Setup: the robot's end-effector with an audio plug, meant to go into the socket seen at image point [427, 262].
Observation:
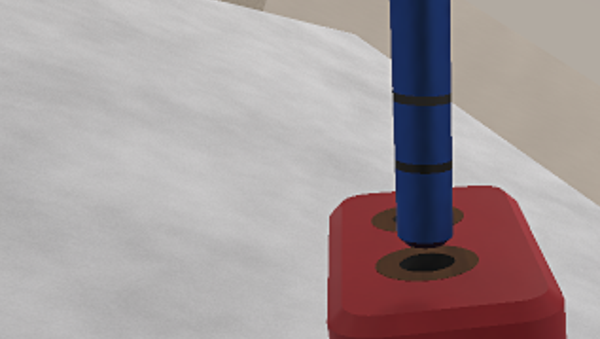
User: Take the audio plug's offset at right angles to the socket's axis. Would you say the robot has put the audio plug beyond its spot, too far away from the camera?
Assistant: No
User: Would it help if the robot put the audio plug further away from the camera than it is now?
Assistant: Yes
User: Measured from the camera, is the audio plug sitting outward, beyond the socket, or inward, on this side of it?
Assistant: Inward
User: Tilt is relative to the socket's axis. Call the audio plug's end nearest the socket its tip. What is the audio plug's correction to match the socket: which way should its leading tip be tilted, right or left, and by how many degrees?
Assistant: Right, 4 degrees
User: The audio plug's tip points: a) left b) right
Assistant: a
